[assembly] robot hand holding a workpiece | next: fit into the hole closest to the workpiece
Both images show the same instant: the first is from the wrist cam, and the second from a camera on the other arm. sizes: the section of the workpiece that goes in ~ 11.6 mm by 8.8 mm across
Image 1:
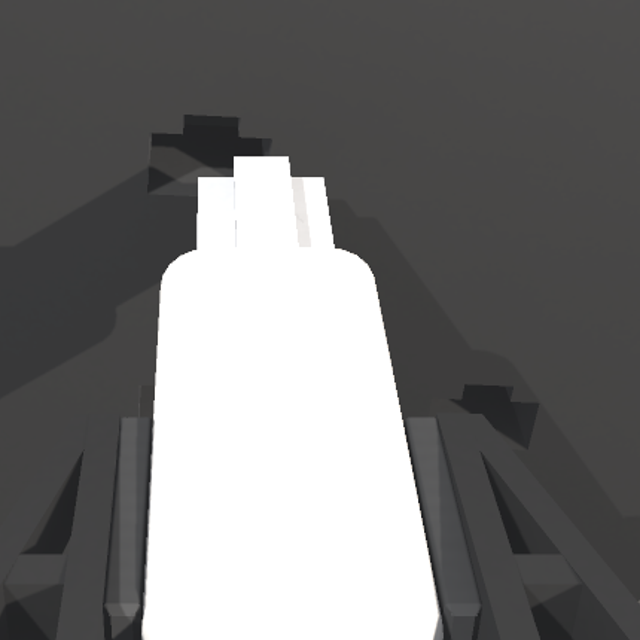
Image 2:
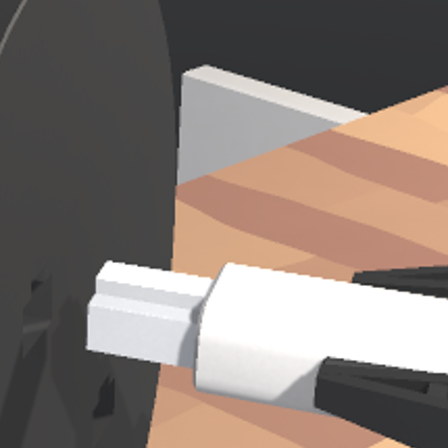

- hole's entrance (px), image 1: (208, 166)
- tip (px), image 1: (259, 205)
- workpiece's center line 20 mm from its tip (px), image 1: (269, 347)
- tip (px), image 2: (98, 306)
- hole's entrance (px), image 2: (37, 314)
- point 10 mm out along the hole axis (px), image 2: (111, 325)
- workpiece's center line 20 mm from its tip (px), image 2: (246, 332)
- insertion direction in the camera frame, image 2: [-0.96, -0.17, 0.23]
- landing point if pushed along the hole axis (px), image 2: (49, 299)
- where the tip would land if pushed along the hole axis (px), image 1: (257, 168)
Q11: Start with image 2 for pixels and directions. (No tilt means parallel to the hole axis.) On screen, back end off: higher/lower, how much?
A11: Lower, 2°
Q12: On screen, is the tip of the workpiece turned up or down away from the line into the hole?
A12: up
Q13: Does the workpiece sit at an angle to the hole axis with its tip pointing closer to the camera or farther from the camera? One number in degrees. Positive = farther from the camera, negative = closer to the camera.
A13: -1
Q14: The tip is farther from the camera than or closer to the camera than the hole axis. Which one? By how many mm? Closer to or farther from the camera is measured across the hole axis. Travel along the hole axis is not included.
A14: 4 mm farther
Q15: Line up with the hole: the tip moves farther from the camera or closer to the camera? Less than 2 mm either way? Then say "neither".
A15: closer
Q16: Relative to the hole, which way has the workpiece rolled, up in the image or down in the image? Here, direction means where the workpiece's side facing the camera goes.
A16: down
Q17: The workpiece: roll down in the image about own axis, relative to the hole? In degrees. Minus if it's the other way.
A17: 3
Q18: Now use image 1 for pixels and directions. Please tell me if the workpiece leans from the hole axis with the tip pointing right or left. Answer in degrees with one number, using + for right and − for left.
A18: 0
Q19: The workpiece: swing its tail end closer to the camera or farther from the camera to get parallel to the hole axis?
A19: closer
